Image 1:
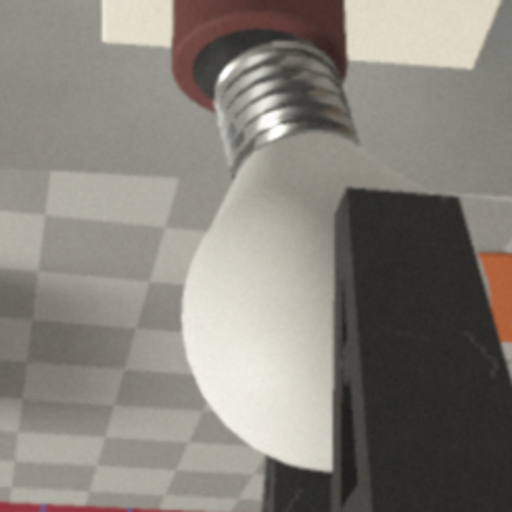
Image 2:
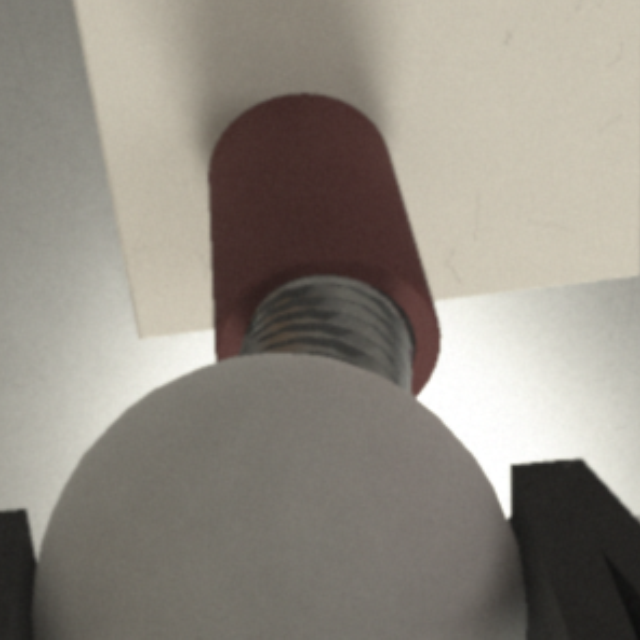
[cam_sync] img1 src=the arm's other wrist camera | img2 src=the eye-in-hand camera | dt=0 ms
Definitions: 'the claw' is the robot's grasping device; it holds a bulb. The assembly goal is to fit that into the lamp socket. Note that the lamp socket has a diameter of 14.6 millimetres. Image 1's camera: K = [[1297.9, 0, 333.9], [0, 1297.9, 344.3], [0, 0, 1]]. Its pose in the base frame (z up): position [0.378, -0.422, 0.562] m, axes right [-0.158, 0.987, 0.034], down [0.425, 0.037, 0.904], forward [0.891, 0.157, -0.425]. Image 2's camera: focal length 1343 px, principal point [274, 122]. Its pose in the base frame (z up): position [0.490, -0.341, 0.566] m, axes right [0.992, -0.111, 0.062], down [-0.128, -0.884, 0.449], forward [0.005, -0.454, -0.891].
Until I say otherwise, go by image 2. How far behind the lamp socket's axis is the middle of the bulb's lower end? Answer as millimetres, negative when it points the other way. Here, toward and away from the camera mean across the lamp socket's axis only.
-1.7
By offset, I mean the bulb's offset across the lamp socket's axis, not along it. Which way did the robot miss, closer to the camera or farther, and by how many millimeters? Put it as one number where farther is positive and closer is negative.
-1.7 mm
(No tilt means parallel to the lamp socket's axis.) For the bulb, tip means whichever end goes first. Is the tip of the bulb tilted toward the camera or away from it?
away
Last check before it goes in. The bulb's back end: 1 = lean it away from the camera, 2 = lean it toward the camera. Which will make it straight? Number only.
1
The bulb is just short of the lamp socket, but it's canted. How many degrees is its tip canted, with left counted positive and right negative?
-10°
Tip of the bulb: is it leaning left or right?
Right.
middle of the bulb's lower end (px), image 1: [275, 85]
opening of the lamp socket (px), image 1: [259, 72]
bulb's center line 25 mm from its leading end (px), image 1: [323, 265]
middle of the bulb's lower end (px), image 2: [328, 347]
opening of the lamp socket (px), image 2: [328, 352]
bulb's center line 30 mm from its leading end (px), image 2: [281, 585]
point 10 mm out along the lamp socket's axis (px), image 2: [341, 430]
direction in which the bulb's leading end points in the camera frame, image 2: [0.13, -0.33, 0.94]
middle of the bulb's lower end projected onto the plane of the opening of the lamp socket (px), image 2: [326, 335]
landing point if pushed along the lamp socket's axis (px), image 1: [275, 73]
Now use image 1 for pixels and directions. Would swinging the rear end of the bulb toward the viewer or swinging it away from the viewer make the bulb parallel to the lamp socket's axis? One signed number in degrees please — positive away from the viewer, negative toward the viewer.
9
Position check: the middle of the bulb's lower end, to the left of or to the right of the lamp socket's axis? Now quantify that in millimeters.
right, 1.7 mm
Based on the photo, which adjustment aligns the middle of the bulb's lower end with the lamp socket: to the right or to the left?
left
